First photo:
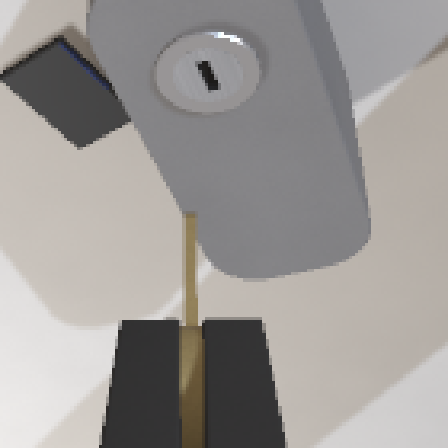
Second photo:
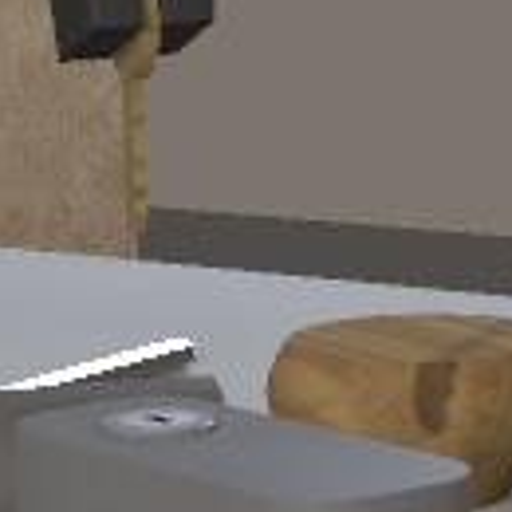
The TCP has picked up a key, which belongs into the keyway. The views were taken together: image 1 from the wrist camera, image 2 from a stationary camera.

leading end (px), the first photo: (190, 216)
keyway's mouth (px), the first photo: (208, 75)
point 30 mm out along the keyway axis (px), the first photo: (211, 197)
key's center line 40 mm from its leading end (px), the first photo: (192, 433)
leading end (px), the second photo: (137, 231)
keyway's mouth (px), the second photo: (158, 419)
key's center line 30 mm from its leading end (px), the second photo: (133, 44)
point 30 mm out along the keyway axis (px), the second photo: (154, 238)
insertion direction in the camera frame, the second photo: [0.06, 0.96, 0.26]
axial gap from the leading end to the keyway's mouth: 31.8 mm
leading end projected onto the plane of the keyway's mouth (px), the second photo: (142, 424)
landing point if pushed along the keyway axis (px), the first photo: (188, 86)
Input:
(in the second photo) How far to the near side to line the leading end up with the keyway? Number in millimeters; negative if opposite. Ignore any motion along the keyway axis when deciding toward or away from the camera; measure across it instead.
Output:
-3.5
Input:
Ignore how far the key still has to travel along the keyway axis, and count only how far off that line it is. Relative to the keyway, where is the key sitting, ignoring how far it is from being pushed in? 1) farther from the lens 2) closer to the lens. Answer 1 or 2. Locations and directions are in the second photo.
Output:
2
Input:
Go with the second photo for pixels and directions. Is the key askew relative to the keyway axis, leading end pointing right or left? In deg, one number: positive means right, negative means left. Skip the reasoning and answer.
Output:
0.0
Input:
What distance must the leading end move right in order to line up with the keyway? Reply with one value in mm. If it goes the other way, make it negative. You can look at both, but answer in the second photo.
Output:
2.6
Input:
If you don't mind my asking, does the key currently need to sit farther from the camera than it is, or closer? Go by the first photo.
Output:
closer
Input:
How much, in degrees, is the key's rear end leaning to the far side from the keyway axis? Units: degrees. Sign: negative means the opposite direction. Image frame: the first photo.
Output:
-0.3
